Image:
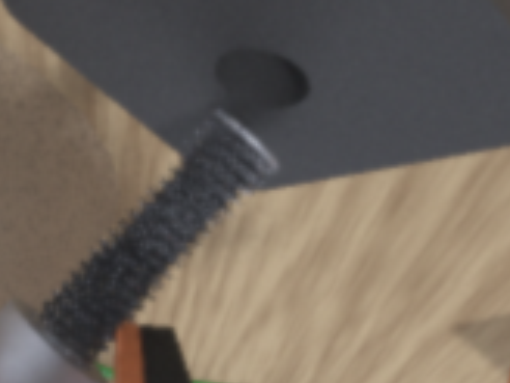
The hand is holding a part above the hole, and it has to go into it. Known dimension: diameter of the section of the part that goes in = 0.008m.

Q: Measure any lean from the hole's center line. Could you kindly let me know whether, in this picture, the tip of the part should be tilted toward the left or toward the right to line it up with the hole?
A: The tip should be tilted toward the left.
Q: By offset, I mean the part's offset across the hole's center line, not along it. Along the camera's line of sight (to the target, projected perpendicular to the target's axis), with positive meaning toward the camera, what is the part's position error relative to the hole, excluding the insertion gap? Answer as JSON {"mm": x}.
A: {"mm": -5.7}
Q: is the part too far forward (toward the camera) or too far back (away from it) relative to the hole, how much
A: too far back, 5.7 mm
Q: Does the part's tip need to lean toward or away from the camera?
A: It needs to lean away from the camera.
